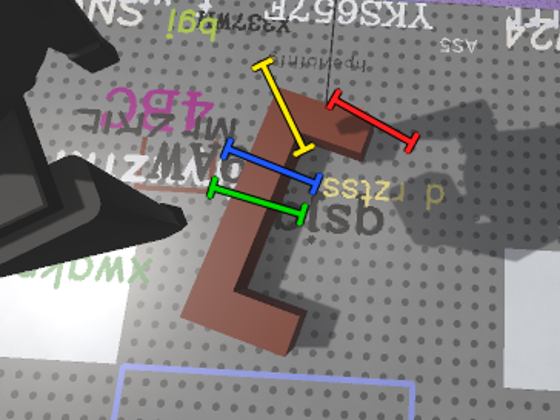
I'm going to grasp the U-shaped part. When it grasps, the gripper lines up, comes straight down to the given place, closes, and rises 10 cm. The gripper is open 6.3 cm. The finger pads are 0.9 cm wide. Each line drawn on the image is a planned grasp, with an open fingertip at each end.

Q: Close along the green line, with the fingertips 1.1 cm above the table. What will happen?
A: It's held firmly, and lifts cleanly.
